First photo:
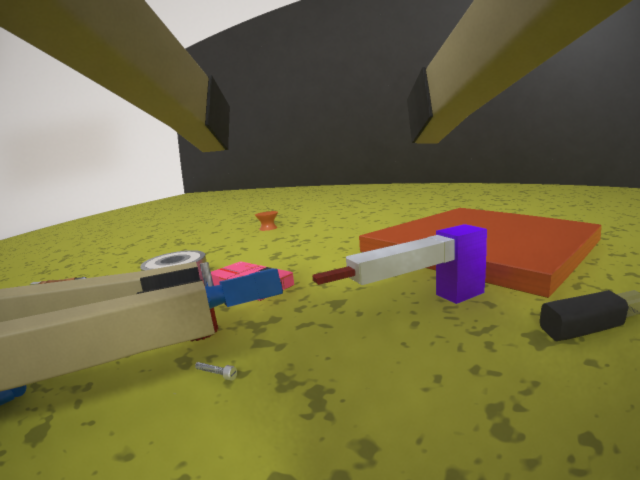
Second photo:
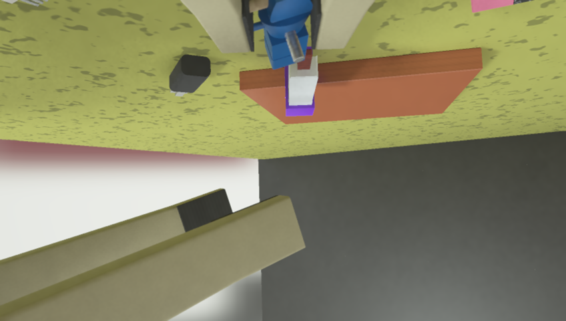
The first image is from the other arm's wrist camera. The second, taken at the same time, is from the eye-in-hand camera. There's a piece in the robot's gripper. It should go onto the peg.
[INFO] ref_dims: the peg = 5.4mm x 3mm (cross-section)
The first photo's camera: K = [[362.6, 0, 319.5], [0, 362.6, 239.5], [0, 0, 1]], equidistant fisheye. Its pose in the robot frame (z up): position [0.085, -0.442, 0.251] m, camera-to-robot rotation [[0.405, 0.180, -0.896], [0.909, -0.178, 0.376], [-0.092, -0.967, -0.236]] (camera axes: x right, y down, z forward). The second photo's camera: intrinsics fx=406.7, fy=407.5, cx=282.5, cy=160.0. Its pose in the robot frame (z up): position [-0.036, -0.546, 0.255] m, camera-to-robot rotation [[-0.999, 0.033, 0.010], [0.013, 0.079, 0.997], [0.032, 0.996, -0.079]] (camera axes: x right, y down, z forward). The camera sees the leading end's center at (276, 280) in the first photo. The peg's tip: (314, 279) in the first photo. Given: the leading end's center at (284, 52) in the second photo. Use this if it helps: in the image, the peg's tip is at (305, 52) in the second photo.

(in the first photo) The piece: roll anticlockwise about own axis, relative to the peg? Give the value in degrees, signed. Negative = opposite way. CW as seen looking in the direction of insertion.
16
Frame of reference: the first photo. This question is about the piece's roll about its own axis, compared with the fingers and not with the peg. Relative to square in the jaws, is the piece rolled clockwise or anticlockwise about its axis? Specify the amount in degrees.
anticlockwise, 16°
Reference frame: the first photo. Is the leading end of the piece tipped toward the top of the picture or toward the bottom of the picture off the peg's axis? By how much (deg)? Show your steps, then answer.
Leading end at (276, 280)
20 mm back along its center line: (224, 293)
If it were straight, that would be at (223, 292)
The difference has a component of 1.3 px toward the bottom of the picture
At about 2.82 px/mm, that's 1.3 / 2.82 = 0.5 mm
Its rear end leans asin(0.5 / 20) = 1° that way, so its leading end points toward the top of the picture
=> up, 1°
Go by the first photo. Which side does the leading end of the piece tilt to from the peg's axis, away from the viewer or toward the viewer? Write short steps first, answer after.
If it were straight, the piece would be seen about 76° from end-on
It's seen about 78° from end-on
Its rear end leans 78 - 76 = 2° away from the viewer, so its leading end points toward the viewer
=> toward
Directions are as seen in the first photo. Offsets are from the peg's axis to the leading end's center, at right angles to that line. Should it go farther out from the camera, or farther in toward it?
Farther out from the camera, 9.6 mm.
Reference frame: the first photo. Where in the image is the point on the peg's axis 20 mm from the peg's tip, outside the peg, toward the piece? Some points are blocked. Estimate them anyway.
(267, 290)
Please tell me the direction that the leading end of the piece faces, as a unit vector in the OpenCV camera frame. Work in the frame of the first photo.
[0.91, -0.21, 0.35]
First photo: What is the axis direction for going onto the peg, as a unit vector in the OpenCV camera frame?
[0.91, -0.18, 0.38]
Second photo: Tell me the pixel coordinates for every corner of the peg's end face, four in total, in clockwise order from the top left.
(299, 50), (310, 49), (311, 54), (299, 55)
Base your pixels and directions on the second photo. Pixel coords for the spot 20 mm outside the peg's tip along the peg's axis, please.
(307, 32)
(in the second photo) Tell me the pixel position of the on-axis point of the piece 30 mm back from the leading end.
(286, 11)
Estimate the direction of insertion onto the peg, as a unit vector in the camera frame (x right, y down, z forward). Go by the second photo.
[0.01, 0.08, 1.00]
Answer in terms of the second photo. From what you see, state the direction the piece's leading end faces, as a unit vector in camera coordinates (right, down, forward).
[-0.01, 0.11, 0.99]
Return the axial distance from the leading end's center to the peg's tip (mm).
17.9 mm
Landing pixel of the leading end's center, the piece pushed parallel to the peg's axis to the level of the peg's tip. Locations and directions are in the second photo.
(285, 68)
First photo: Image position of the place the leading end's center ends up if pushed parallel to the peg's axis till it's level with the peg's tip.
(321, 270)
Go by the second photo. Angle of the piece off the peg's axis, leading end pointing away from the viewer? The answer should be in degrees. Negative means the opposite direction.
-2
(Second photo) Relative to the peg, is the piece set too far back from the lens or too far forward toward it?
Too far forward toward the lens, 6.8 mm.
